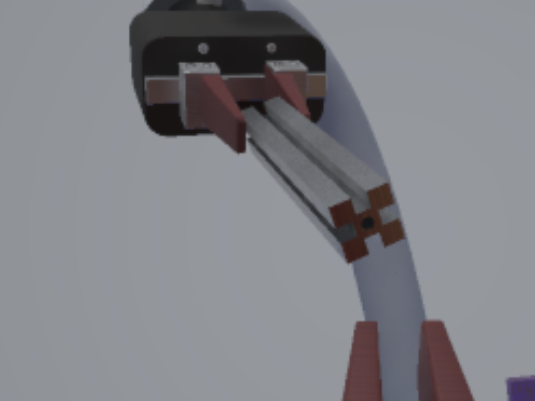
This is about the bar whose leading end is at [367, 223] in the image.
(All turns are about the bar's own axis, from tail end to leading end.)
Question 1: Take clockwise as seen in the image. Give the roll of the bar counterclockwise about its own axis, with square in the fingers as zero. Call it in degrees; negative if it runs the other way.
19.1
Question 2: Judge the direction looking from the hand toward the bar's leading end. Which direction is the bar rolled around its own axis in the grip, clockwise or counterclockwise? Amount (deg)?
19.1° clockwise
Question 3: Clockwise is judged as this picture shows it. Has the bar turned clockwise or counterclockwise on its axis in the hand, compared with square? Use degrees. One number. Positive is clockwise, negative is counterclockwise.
-19.1
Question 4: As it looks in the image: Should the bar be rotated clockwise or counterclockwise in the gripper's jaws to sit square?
Clockwise
